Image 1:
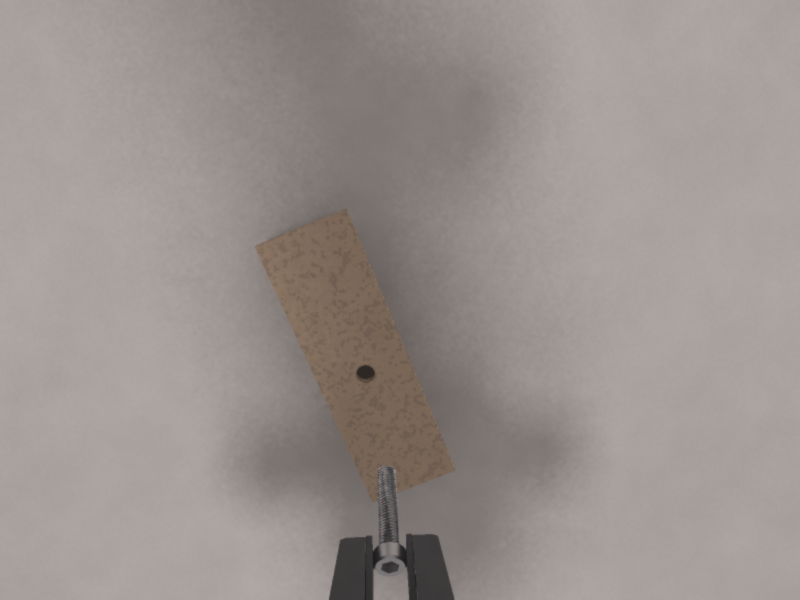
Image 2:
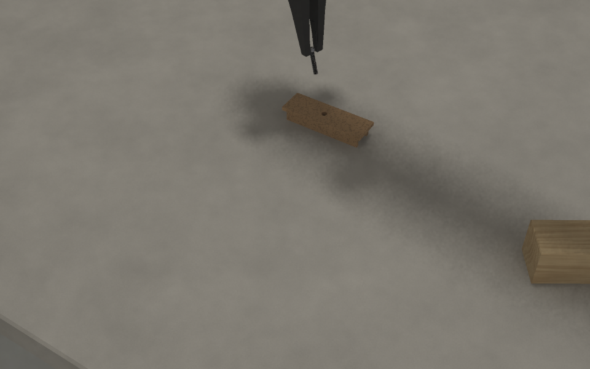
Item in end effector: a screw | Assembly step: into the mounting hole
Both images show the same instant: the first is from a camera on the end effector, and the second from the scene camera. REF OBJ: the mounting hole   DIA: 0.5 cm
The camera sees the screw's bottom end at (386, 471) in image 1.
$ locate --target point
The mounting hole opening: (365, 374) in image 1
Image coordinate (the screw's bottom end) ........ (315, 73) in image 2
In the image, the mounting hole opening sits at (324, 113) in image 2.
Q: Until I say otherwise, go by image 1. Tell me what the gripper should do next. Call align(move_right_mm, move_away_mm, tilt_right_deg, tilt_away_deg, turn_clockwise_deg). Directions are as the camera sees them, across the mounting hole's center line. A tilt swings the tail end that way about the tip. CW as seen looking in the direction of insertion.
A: align(-4.2, -6.9, 0, -18, 0)

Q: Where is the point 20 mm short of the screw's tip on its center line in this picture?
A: (389, 553)

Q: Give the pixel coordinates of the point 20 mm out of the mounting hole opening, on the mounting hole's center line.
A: (365, 405)

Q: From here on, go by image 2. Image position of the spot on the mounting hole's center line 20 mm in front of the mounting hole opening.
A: (324, 94)

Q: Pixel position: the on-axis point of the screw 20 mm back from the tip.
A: (311, 51)

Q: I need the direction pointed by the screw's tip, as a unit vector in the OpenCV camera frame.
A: [0.18, 0.86, 0.48]

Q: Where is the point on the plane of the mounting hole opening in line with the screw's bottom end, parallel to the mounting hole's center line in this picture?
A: (315, 111)

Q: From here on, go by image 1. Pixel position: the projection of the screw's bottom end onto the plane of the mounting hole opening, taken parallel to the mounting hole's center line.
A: (382, 398)

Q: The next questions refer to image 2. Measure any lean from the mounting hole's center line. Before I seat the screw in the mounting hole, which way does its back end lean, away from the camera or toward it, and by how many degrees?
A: Away from the camera, by 14 degrees.

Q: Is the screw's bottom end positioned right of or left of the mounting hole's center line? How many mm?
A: left, 7.6 mm
